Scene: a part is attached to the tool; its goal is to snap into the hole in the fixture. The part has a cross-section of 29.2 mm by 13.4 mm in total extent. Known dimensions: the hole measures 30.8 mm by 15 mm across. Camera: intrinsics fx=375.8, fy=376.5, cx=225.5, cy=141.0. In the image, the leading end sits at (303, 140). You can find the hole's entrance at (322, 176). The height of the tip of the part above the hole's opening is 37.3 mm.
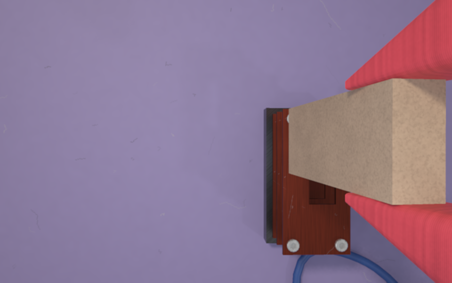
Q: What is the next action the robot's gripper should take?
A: Tilt the part's tail end 5 degrees left, pivoting on its leading end. Shift the part 19.4 mm right and 19.8 mm down in the image. Then push it straight in.
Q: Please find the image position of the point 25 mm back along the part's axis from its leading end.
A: (323, 141)
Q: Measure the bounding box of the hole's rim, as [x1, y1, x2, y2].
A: [309, 148, 335, 204]
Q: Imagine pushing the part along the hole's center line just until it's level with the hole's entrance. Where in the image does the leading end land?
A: (287, 141)
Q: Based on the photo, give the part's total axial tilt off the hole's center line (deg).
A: 5
